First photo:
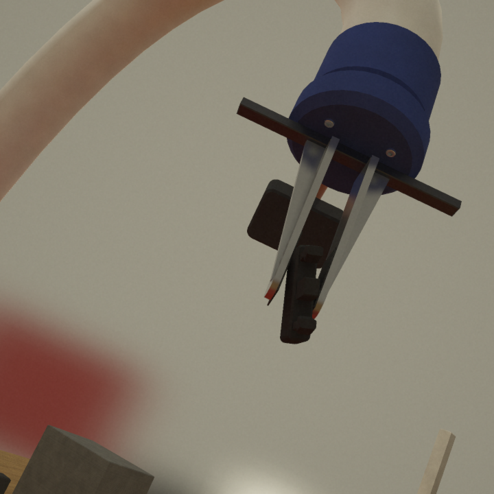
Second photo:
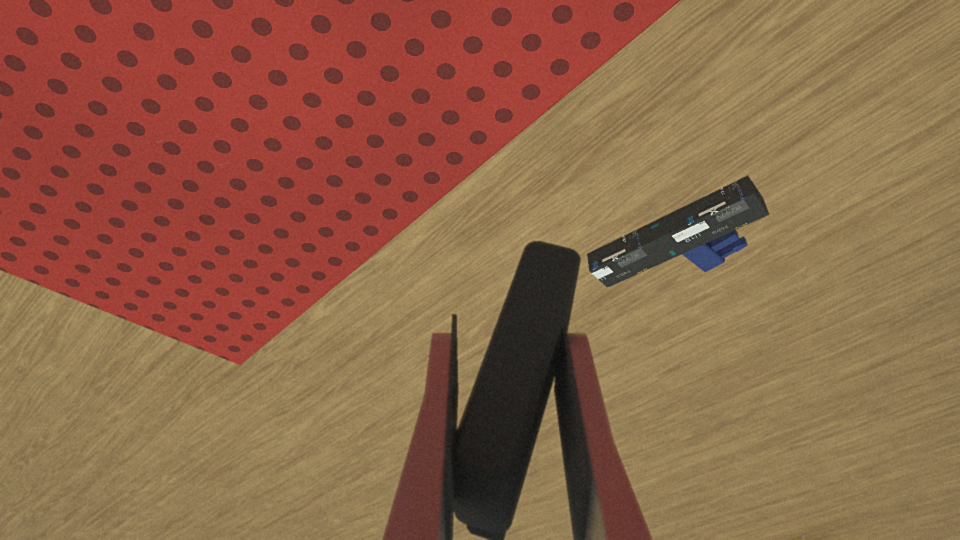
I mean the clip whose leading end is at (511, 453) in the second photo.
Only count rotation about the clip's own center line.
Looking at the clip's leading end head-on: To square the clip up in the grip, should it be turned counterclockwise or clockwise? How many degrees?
clockwise, 18.0°
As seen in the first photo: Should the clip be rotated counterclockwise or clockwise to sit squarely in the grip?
clockwise
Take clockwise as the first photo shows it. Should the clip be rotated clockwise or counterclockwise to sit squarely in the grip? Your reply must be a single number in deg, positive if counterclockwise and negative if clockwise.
-18.0
